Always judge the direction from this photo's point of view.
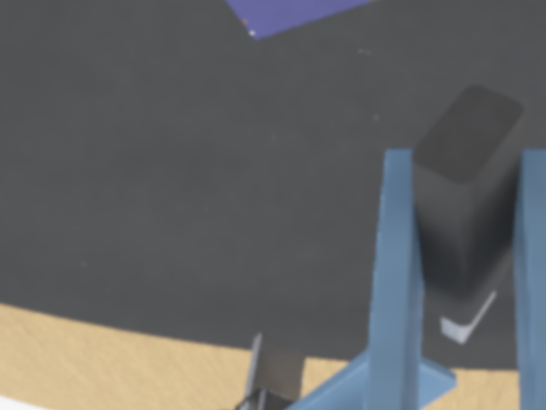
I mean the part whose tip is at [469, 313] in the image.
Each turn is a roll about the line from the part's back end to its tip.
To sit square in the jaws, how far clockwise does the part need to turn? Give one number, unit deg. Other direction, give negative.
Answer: -31

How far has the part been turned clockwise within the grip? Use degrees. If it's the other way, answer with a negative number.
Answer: 31
